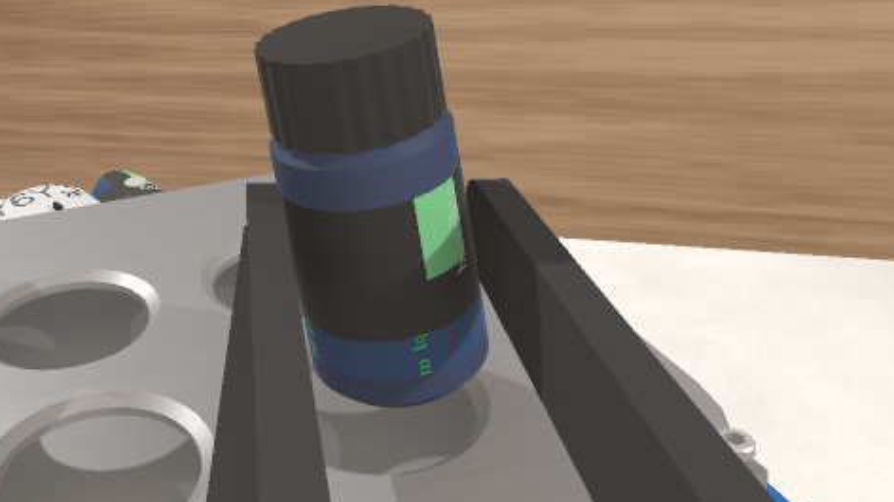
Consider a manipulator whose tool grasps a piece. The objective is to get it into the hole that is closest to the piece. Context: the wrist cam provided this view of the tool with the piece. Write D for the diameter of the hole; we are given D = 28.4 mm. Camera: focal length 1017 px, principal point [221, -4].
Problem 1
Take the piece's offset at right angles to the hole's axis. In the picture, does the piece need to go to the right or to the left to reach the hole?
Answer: It needs to go to the left.
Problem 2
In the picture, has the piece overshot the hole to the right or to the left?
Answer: It has overshot to the right.
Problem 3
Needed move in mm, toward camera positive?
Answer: 1.0 mm
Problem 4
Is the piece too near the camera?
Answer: No
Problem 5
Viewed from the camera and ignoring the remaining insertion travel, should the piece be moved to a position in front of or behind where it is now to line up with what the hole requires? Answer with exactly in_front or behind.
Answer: in_front
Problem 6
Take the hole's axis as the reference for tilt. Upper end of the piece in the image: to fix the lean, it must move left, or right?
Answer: right
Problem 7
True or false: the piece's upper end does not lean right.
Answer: true
